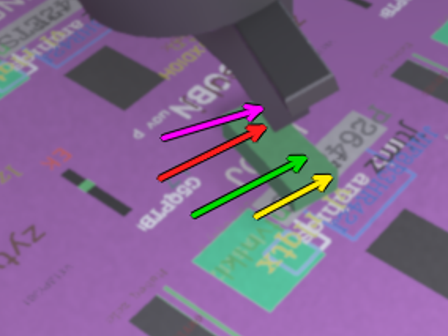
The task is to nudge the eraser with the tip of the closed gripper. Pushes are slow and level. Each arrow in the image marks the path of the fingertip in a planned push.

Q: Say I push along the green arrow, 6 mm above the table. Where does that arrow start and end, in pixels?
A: From [193, 215] to [303, 158]

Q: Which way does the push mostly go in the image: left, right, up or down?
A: right

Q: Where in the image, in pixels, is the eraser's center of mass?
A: [278, 152]

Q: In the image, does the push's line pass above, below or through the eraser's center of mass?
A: Below it

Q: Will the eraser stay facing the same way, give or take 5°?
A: No
